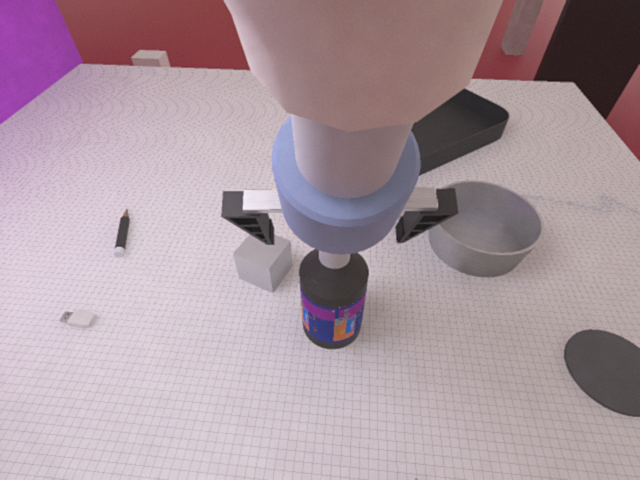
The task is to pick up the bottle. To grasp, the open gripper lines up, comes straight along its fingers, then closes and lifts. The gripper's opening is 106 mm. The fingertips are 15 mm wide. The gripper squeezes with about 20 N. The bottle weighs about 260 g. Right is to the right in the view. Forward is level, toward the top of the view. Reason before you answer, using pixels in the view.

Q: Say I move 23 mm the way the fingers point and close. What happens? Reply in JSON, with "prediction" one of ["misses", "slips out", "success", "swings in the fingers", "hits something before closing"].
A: Open fingertips: (277, 244) and (390, 243)
Their height above the table: 115 mm
Way in: clear.
The fingers overlap it by 24 mm from their tips.
Width at the pads: 27 mm
Once gripped, the pads press on it head-on.
Weight: about 260 g
Center of mass: (332, 294)
The pads can hold that.
Answer: {"prediction": "success"}
